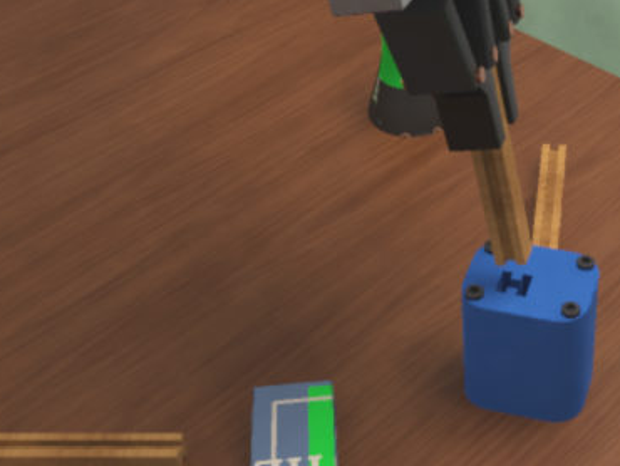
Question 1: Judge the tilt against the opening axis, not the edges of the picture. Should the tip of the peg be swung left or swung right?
It should be swung left.
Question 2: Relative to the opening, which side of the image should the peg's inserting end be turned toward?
Left
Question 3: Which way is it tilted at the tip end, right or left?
right
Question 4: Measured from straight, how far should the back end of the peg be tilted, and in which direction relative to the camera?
13°, toward the camera
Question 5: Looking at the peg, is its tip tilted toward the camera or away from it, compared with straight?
toward
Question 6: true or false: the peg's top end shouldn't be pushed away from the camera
true
